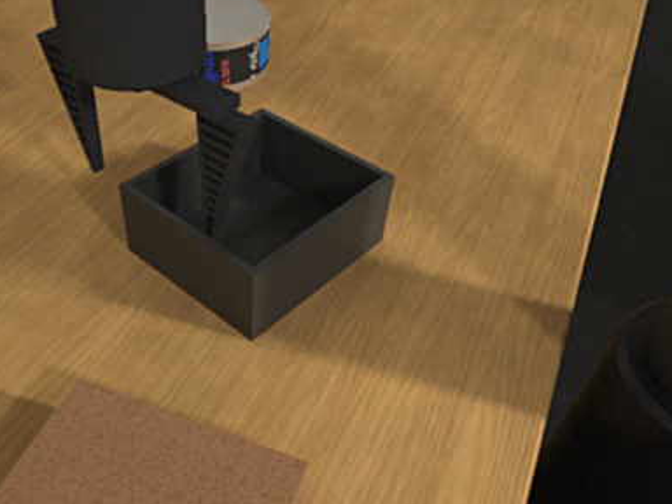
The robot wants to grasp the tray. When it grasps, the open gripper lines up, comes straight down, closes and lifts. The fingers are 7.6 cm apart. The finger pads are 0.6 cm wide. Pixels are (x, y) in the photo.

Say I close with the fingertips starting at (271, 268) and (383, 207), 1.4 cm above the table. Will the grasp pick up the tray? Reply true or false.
true
